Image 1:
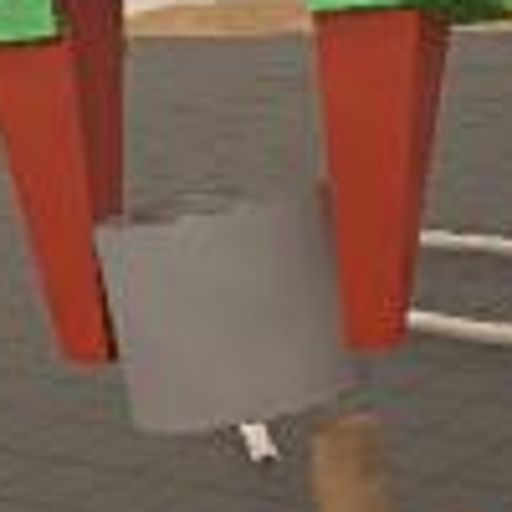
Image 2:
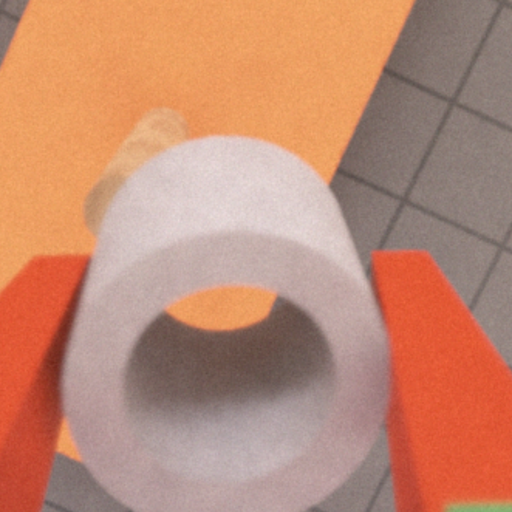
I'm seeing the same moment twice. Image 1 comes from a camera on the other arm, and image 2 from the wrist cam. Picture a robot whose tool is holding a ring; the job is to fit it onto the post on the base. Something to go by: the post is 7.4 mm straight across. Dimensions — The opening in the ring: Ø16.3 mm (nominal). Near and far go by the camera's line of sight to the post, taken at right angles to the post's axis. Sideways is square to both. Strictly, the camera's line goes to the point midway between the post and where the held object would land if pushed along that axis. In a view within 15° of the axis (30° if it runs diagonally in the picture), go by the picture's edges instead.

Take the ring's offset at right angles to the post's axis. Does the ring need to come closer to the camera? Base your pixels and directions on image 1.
Yes.

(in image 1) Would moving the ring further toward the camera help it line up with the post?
Yes

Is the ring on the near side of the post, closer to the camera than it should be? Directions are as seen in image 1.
No

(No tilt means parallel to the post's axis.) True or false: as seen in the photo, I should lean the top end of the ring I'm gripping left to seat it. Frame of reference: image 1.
False

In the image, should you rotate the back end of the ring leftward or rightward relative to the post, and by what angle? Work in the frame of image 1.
Rightward, 4°

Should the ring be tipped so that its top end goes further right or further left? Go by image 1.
right

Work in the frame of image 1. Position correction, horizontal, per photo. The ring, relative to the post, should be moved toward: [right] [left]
Right

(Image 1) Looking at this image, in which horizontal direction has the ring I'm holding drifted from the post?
To the left.

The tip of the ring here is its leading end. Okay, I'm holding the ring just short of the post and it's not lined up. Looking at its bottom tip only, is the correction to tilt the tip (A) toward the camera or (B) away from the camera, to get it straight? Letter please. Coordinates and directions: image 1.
B
